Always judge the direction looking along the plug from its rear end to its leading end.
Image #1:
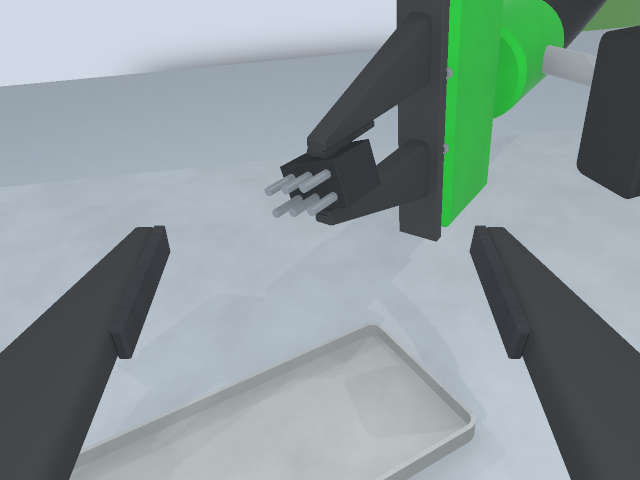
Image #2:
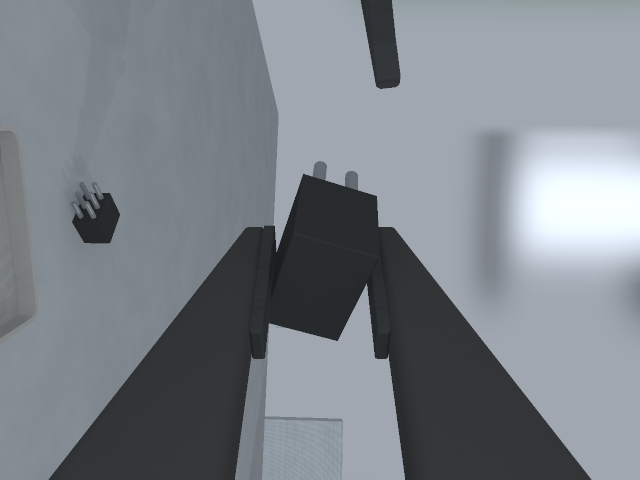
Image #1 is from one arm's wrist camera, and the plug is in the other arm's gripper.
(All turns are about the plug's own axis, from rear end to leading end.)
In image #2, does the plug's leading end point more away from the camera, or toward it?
Away
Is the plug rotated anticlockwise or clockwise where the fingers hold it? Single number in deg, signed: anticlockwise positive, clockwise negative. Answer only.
-17
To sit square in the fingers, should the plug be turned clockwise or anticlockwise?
Anticlockwise
